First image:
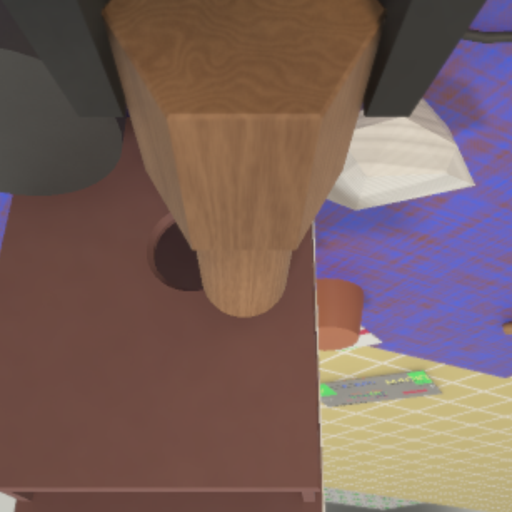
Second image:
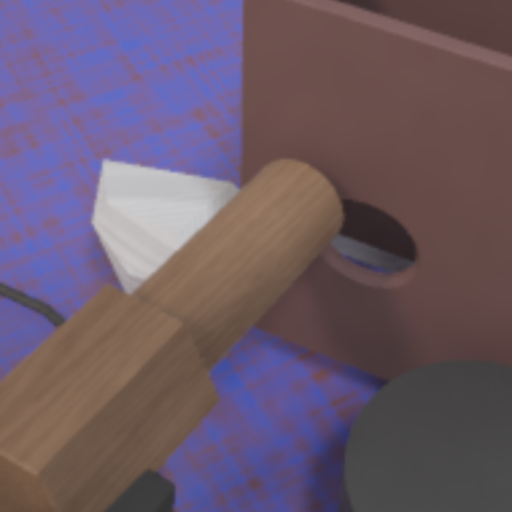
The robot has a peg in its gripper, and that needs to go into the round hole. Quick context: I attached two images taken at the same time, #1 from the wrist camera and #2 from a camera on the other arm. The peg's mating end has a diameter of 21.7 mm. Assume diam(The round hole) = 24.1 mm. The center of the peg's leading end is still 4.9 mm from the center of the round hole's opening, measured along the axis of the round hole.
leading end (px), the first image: (244, 275)
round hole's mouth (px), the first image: (195, 245)
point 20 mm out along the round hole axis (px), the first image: (180, 206)
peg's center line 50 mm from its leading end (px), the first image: (244, 189)
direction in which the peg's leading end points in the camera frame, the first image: [0.00, 0.38, 0.93]
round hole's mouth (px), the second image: (364, 244)
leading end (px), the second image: (300, 201)
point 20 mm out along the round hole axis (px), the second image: (328, 307)
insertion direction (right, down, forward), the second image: [0.42, -0.66, 0.62]
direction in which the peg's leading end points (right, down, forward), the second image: [0.52, -0.52, 0.68]
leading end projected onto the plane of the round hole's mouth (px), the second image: (309, 187)
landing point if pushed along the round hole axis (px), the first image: (246, 284)

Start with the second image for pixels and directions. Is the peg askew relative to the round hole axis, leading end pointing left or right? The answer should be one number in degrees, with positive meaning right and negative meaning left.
+9

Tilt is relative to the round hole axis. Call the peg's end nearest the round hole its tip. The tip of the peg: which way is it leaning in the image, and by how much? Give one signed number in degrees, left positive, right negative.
-9°

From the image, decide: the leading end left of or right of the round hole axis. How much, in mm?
left, 17.1 mm

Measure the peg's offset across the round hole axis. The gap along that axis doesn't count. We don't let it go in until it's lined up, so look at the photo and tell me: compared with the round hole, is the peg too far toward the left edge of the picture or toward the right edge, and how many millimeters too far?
Toward the left edge, 17.1 mm

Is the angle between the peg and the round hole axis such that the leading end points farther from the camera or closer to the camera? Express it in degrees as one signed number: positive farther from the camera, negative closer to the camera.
+6

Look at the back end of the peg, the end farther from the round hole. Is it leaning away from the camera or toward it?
Toward it

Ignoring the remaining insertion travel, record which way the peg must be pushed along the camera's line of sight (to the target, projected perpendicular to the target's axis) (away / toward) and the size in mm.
Away, 7.4 mm

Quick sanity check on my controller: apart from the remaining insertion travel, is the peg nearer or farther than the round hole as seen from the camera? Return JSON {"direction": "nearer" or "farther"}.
{"direction": "nearer"}

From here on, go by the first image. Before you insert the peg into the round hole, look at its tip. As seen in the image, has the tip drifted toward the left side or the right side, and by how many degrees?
The left side, 4 degrees
